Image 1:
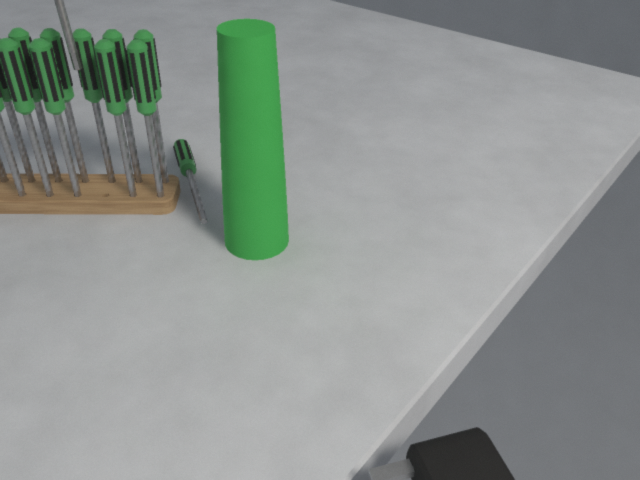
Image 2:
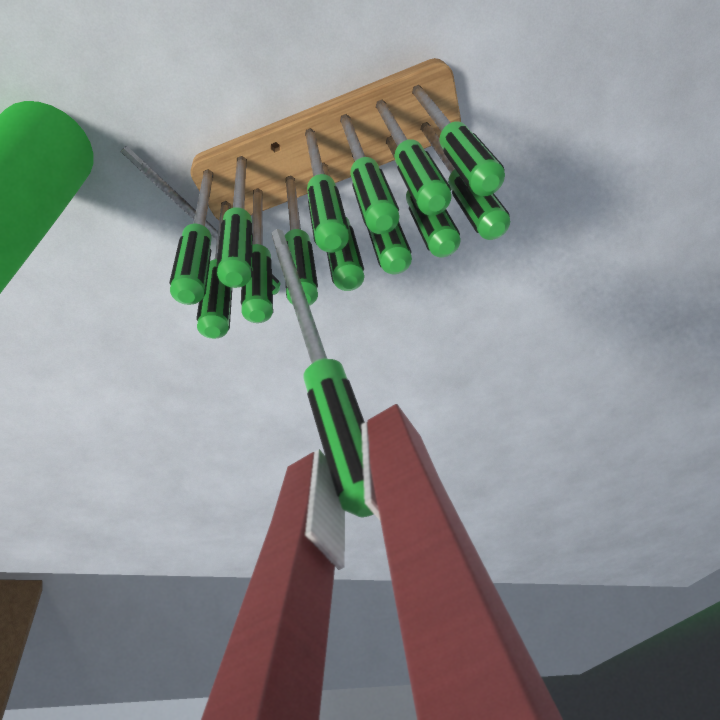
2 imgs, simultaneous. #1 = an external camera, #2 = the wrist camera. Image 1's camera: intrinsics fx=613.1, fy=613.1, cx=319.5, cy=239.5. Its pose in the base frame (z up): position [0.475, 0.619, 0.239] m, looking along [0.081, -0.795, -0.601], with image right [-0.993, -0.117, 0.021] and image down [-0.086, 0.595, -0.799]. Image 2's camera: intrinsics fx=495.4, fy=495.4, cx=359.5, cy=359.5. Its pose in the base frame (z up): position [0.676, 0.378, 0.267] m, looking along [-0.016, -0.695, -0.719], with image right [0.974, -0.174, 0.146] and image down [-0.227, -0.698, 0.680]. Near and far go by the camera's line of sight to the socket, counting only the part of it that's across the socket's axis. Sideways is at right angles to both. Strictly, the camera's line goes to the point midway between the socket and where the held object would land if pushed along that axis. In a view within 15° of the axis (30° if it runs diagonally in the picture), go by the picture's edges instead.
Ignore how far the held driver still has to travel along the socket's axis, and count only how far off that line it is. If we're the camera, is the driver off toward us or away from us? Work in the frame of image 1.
toward us

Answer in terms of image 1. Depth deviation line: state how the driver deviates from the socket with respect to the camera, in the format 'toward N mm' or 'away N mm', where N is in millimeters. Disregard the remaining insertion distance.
toward 1.7 mm

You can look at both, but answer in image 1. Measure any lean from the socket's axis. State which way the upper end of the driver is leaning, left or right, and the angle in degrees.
Left, 3 degrees

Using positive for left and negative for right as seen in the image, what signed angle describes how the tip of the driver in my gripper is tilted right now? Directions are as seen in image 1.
-3°

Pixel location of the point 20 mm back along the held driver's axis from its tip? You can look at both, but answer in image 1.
[68, 34]

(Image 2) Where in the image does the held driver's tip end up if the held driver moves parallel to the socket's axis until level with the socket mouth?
[272, 145]

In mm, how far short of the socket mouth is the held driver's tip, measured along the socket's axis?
88.8 mm

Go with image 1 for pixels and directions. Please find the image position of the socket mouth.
[105, 195]

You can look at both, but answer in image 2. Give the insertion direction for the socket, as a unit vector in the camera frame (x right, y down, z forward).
[-0.15, -0.68, 0.72]

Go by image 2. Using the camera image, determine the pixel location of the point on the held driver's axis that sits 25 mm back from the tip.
[291, 276]

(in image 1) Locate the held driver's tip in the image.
[77, 69]

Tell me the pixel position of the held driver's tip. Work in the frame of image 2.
[277, 233]

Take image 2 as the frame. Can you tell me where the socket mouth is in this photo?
[275, 147]

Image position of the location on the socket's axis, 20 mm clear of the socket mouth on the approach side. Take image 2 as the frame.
[276, 163]

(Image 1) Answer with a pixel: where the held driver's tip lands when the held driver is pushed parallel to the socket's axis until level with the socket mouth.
[106, 196]

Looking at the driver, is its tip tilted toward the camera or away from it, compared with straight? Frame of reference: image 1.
toward

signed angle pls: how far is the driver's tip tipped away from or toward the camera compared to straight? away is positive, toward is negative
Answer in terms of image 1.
-10°

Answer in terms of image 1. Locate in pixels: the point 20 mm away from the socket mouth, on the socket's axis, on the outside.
[99, 169]

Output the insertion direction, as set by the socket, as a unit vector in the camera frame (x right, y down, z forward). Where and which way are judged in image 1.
[-0.02, 0.80, 0.60]

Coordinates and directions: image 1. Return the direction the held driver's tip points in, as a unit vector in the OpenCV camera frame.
[0.09, 0.88, 0.47]

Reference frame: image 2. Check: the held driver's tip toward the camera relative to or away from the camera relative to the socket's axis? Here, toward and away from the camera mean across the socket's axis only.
toward

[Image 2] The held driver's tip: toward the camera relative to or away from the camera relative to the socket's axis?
toward
